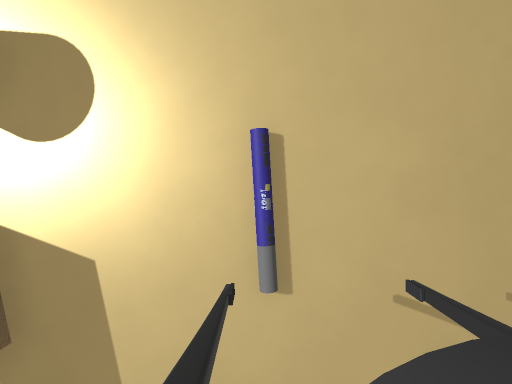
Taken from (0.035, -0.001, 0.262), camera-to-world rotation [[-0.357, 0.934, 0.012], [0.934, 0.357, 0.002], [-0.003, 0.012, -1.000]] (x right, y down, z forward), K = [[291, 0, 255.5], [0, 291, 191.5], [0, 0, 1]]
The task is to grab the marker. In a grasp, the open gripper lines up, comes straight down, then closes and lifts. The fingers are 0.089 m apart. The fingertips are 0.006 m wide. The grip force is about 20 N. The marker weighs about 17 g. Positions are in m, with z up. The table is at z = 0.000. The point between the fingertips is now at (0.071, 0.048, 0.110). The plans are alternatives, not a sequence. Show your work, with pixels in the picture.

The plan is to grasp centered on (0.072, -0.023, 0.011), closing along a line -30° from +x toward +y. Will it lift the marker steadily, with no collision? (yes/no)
Open fingertips: (178, 251) and (257, 186)
Their height above the table: 0.011 m
Way in: a finger hits the marker at (262, 186).
Answer: no

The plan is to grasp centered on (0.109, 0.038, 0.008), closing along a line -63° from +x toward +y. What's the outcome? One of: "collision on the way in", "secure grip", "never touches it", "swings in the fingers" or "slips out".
Open fingertips: (217, 289) and (318, 278)
Their height above the table: 0.008 m
Way in: clear.
The fingers overlap it by 0.009 m from their tips.
Width at the pads: 0.015 m
Once gripped, the pads press on it head-on.
Weight: about 17 g
Center of mass: (264, 210), 0.064 m horizontally from the middle of where it's gripped
The pads can hold that.
Answer: secure grip

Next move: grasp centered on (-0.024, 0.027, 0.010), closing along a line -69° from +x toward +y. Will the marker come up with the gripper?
Open fingertips: (260, 137) and (363, 136)
Their height above the table: 0.010 m
Way in: a finger hits the marker at (259, 132).
Answer: No
